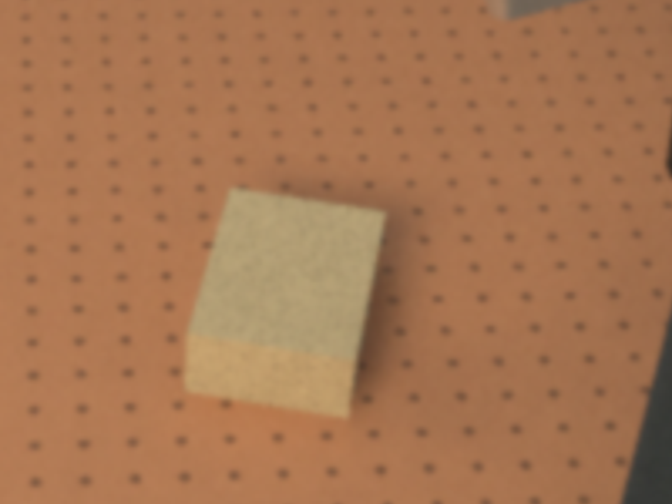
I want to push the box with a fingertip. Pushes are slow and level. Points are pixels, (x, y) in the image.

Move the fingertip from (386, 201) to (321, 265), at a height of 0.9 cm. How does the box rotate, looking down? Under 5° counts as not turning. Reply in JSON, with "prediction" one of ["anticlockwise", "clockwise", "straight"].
{"prediction": "straight"}
